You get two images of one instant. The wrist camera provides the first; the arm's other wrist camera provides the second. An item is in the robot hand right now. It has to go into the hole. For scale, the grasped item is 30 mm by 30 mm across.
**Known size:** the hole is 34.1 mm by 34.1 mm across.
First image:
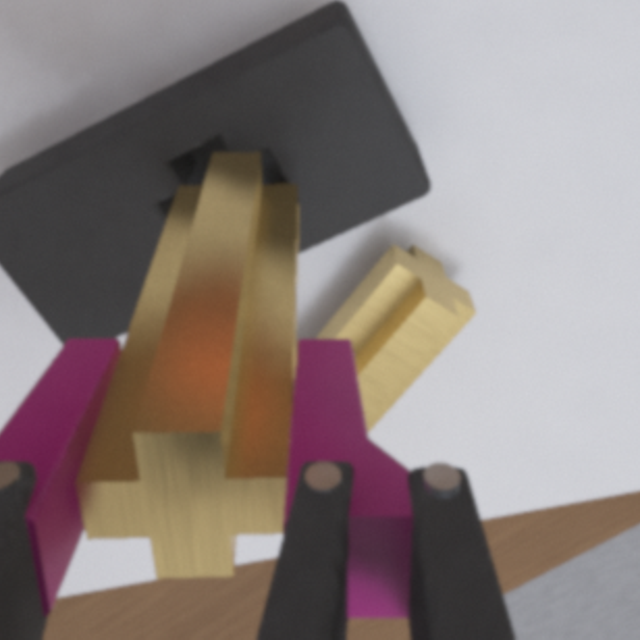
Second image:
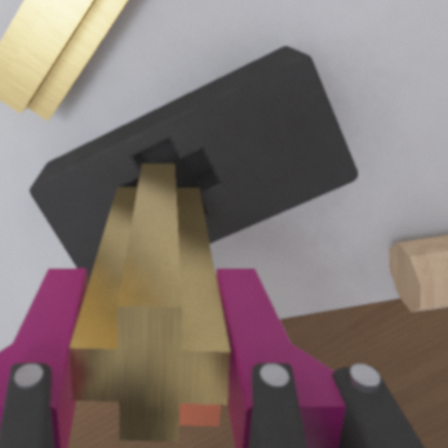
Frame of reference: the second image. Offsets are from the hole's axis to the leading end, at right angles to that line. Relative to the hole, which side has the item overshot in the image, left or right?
Left
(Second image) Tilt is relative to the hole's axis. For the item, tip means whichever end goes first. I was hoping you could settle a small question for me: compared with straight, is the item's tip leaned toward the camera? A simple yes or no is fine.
No
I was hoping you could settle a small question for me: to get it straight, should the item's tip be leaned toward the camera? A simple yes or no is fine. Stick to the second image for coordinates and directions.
Yes
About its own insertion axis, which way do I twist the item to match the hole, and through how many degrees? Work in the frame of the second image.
Counterclockwise, through 27 degrees.
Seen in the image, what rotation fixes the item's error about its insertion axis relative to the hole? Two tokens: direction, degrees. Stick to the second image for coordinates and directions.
anticlockwise 27
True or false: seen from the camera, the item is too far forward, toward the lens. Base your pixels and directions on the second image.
False
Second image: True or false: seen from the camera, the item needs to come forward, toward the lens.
True
